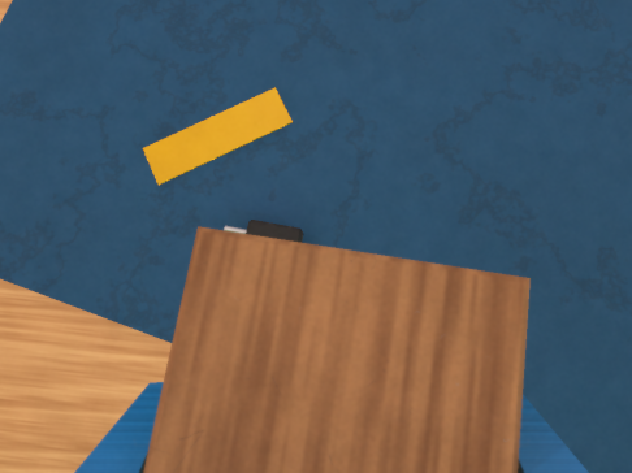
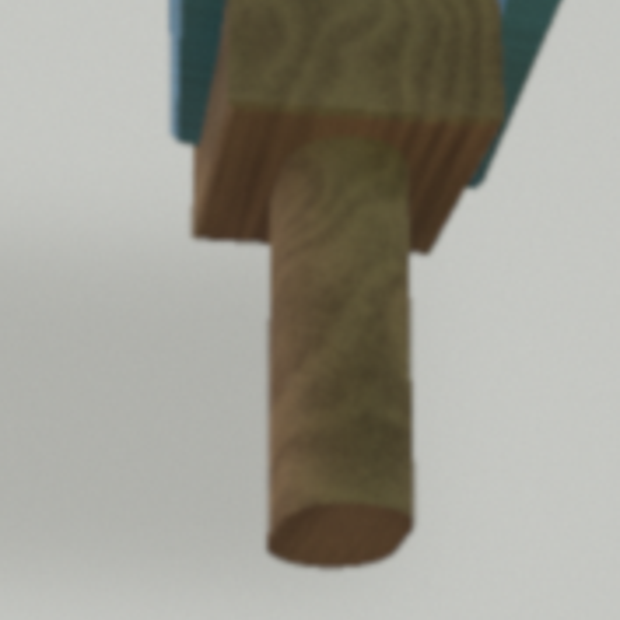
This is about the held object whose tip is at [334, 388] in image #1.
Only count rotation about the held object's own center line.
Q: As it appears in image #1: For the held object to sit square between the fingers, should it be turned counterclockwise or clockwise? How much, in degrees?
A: 9° counterclockwise
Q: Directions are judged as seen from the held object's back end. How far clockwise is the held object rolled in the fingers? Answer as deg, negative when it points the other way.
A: 9
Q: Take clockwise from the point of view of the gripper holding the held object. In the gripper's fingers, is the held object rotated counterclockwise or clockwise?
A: clockwise
